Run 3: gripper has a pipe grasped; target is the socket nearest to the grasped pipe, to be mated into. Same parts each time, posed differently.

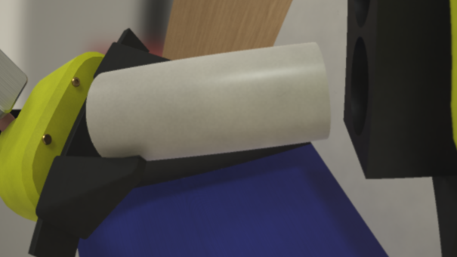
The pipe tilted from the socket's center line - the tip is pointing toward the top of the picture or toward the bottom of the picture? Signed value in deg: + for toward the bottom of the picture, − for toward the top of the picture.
-8

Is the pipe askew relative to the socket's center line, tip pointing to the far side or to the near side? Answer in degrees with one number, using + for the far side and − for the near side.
7
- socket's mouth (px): (358, 86)
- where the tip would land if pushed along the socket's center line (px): (357, 91)

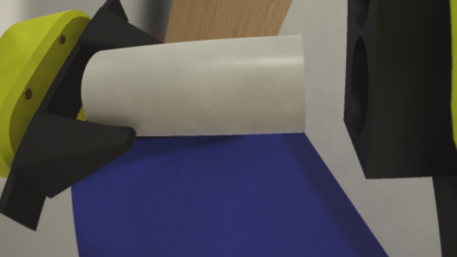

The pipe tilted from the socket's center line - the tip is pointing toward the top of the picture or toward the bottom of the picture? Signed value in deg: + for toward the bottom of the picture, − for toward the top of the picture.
-3

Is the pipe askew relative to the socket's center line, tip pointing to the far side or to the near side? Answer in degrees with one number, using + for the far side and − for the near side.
2
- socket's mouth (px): (358, 86)
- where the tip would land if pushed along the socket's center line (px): (357, 84)

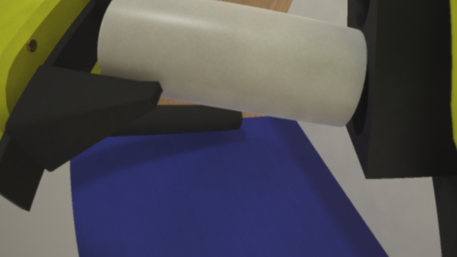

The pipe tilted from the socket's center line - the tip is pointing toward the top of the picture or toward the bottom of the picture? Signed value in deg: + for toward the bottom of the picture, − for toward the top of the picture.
9

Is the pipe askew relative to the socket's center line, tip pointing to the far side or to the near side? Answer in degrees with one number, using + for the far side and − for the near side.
11
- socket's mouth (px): (358, 86)
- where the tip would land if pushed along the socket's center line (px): (358, 78)

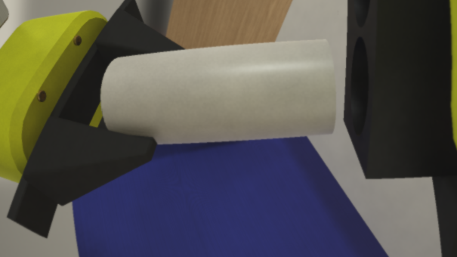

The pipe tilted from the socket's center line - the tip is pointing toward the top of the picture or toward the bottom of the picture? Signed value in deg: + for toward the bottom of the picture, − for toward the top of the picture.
-5

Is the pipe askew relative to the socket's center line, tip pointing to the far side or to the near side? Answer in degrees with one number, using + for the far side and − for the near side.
4
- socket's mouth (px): (358, 86)
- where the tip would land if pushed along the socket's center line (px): (355, 87)

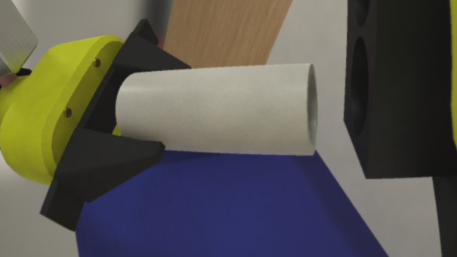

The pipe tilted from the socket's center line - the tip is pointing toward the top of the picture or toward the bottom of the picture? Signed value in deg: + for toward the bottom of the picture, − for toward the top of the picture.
-2

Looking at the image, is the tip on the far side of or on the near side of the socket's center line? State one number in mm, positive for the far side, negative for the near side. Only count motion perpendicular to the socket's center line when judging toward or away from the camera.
10.0

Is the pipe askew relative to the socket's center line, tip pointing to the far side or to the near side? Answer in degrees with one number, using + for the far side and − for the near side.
-8
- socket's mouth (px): (358, 86)
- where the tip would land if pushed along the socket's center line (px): (353, 110)
